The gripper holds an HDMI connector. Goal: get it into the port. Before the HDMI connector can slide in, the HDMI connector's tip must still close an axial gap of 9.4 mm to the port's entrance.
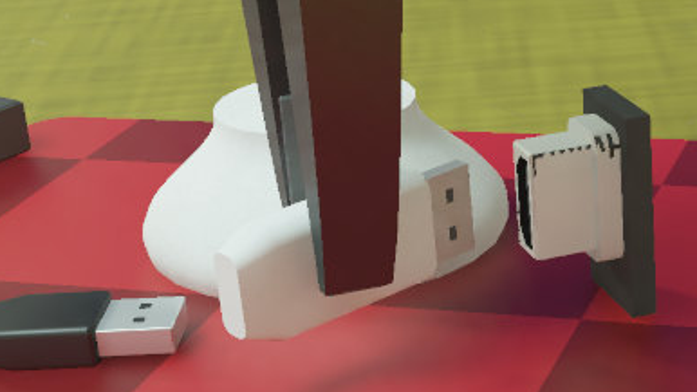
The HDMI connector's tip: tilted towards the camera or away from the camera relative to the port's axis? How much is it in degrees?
Away, 20°
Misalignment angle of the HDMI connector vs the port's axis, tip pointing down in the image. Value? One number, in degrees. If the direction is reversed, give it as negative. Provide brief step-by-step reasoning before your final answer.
Tip at (463,202)
30 mm back along its center line: (305,265)
If it were straight, that would be at (271,237)
The difference has a component of 33.6 px down in the image
At about 6.87 px/mm, that's 33.6 / 6.87 = 4.9 mm
Its back end leans asin(4.9 / 30) = 9° that way, so its tip points up in the image
Final answer: -9
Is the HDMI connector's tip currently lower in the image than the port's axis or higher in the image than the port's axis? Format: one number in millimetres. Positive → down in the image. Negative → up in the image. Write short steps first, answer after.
Tip at (463,202), port at (524,201)
Gap along the axis ≈ 9.4 mm
Pushed straight in, it lands at (520,191)
Its miss has a component of 9.9 px up in the image
Scale that way ≈ 6.5 px/mm
Offset = 9.9 / 6.5 = 1.5 mm
Final answer: -1.5
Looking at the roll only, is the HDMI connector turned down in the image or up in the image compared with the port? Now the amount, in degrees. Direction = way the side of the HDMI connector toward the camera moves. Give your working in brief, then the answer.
Across its tip, its midline runs from (459,159) to (466,244)
Matched to the port, that would run from (458,159) to (467,244)
So it's rolled about 1° down in the image
Final answer: Down, 1°
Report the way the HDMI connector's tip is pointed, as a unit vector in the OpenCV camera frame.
[0.74, -0.33, 0.58]
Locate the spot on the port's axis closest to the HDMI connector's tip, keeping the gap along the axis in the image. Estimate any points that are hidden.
(466,211)
